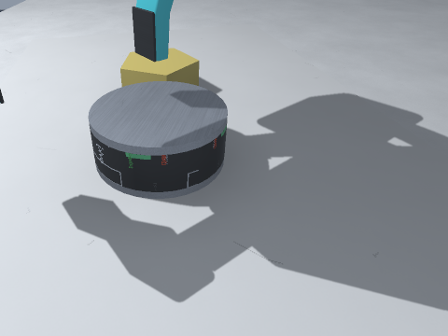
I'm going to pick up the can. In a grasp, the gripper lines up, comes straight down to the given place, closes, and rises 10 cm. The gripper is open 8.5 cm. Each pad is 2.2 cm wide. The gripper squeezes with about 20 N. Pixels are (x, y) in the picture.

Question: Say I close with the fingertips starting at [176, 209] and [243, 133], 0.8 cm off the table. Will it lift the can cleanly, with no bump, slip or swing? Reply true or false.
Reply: false
